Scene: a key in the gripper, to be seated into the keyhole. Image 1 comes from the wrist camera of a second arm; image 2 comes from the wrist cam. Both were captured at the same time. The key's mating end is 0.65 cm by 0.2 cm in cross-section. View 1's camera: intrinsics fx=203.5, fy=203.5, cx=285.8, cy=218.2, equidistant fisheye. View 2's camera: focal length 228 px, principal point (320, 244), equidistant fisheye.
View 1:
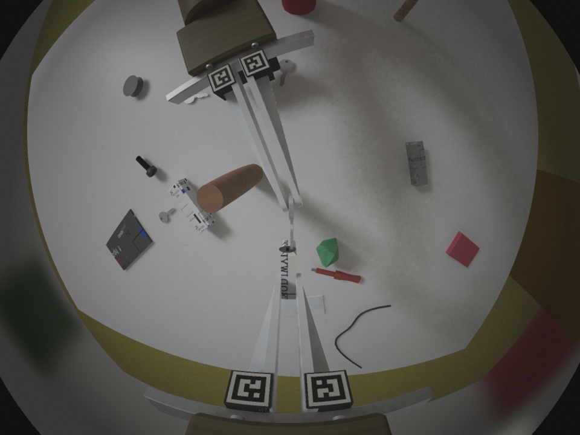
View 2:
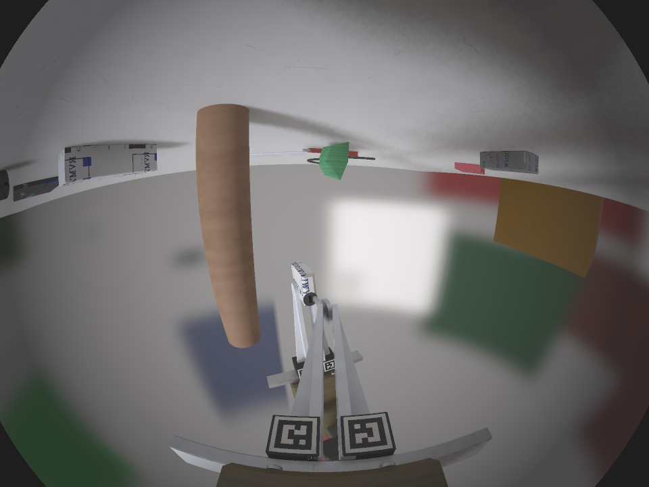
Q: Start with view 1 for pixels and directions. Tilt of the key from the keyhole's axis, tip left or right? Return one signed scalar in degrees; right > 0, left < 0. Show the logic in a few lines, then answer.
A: Tip at (291, 249)
30 mm back along its center line: (291, 207)
If it were straight, that would be at (291, 208)
The difference has a component of 0.1 px left
At about 1.45 px/mm, that's 0.1 / 1.45 = 0.1 mm
Its tail end leans asin(0.1 / 30) = 0° that way
Final answer: 0
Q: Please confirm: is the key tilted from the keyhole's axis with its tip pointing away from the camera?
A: no
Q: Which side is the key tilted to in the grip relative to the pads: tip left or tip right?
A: left
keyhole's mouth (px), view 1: (287, 249)
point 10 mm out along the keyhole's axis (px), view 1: (287, 236)
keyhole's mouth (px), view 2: (310, 299)
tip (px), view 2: (314, 298)
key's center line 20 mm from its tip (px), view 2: (321, 306)
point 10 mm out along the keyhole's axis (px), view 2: (314, 304)
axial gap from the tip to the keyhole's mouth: 0.3 mm
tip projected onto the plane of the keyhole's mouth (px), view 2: (314, 298)
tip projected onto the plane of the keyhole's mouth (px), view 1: (291, 249)
